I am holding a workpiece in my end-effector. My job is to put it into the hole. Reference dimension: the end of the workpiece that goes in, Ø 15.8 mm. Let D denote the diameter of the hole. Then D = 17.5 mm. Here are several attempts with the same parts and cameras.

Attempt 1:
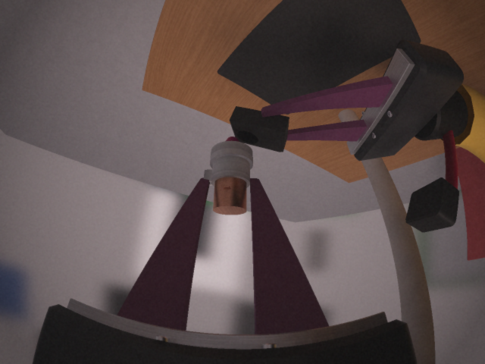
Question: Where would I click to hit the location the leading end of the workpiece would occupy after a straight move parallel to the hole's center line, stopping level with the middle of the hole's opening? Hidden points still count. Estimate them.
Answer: (235,132)

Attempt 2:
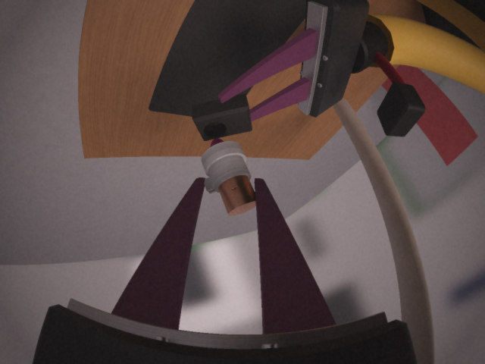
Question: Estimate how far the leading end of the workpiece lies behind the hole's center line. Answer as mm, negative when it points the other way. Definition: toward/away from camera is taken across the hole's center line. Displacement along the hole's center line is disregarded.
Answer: 4
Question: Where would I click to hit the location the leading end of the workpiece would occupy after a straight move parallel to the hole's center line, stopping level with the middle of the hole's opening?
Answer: (215,132)
